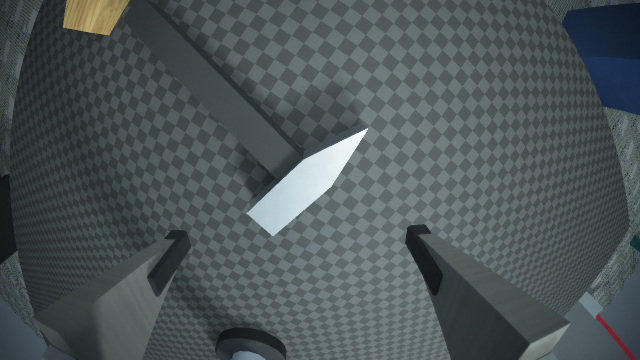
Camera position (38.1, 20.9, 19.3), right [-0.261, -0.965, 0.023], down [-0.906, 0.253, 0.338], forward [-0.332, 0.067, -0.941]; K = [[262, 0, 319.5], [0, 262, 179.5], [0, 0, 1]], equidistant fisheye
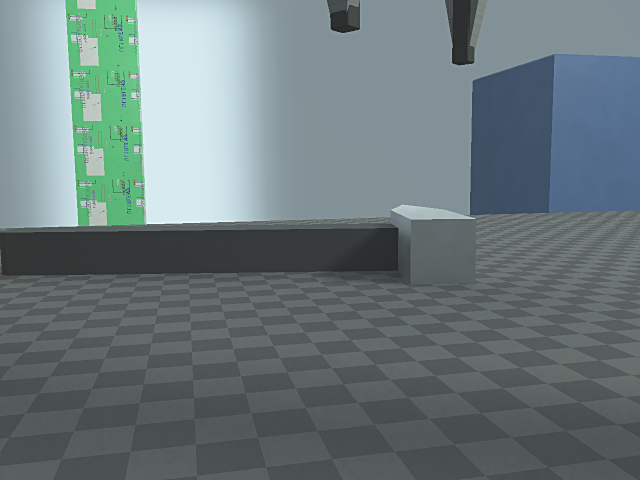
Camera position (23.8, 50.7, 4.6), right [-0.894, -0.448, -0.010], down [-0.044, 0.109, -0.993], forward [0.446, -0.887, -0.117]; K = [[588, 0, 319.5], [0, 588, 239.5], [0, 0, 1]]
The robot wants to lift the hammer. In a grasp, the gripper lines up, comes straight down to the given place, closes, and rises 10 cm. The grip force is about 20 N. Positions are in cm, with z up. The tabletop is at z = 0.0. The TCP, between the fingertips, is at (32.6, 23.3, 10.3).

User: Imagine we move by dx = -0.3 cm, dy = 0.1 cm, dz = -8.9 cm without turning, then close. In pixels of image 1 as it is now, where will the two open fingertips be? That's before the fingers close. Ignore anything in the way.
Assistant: (239, 178) and (366, 174)

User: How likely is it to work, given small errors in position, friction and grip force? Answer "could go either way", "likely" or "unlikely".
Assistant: could go either way

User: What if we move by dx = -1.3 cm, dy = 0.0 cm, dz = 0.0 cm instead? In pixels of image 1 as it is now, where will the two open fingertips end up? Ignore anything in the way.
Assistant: (202, 262) and (408, 258)

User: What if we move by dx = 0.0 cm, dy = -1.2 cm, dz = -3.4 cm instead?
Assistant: (233, 201) and (407, 195)

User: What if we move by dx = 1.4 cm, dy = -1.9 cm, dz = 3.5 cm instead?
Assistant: (173, 250) and (491, 237)

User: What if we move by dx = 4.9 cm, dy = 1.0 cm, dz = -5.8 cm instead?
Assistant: (187, 122) and (343, 112)

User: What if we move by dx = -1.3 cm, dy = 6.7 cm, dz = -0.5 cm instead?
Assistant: (119, 269) and (267, 283)

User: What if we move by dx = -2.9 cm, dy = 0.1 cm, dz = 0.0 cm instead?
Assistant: (215, 287) and (408, 282)

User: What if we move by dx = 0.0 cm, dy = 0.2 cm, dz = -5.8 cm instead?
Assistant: (224, 191) and (373, 186)
